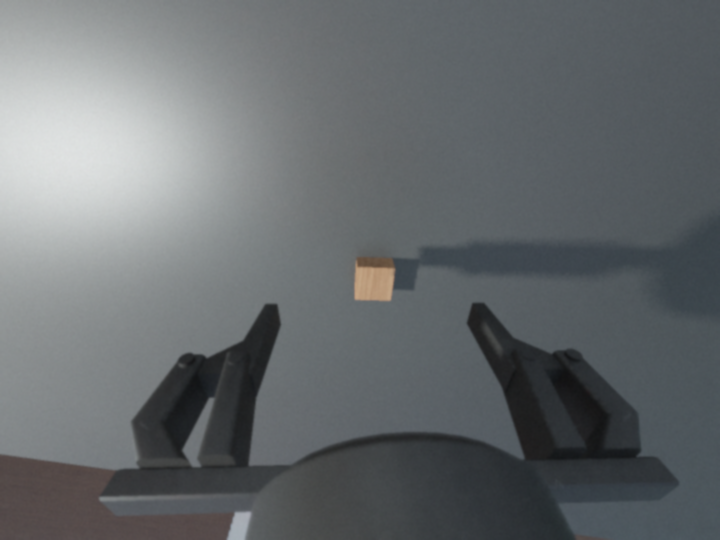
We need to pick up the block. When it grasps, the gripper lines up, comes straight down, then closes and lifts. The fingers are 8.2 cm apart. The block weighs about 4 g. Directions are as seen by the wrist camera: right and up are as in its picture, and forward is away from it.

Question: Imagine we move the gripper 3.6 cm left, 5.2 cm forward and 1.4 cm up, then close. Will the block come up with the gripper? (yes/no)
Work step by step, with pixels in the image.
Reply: Open fingertips: (246, 277) and (378, 277)
Their height above the table: 0.5 cm
Way in: a finger hits the block at (380, 275).
Answer: no

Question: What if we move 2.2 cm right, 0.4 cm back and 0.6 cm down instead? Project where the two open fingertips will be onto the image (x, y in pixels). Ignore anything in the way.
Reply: (330, 331) and (526, 329)

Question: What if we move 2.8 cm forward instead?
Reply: (295, 306) and (448, 305)
